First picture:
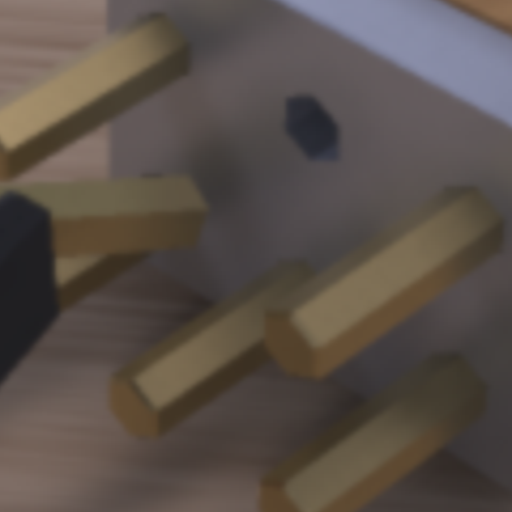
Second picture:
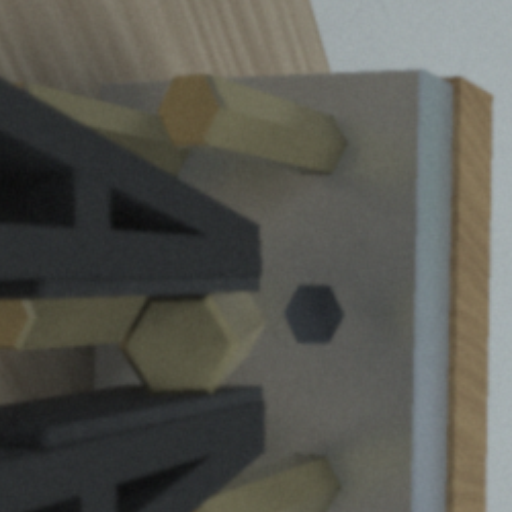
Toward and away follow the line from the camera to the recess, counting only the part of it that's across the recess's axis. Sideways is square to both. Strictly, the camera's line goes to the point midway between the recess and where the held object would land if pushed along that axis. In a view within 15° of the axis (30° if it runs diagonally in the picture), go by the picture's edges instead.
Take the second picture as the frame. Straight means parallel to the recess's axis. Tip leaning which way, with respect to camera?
Away from the camera.

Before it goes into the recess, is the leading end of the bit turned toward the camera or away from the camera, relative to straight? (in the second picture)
away

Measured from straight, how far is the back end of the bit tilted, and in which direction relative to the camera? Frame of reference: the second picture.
28°, toward the camera

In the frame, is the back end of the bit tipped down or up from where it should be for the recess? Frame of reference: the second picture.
down
